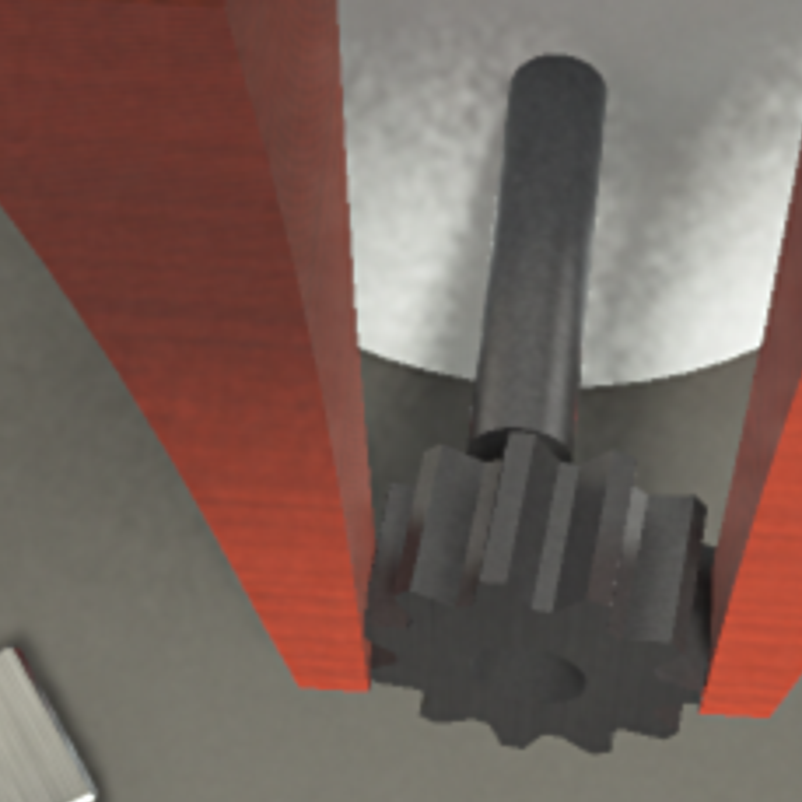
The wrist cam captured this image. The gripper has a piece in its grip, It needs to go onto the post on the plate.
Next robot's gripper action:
Swing the piece's rear end 5° to the right, pivoting on its leading end. Shift the piece 4.0 mm to the left and 1.6 mm further from the camera. Then push it straight on.
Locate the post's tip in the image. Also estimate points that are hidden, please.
[519, 459]
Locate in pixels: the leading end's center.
[554, 536]
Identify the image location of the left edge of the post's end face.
[466, 453]
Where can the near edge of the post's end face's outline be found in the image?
[522, 428]
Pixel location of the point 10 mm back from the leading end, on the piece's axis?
[536, 630]
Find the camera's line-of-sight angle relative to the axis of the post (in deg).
57°
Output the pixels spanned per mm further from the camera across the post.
5.9
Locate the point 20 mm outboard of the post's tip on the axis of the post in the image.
[500, 644]
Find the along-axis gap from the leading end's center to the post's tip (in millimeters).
9.0 mm
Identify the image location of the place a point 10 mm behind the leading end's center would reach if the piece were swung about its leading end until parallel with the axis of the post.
[545, 631]
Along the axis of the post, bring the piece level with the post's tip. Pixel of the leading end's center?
[562, 453]
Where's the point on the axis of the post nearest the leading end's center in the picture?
[510, 540]
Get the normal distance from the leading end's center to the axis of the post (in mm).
4.3 mm
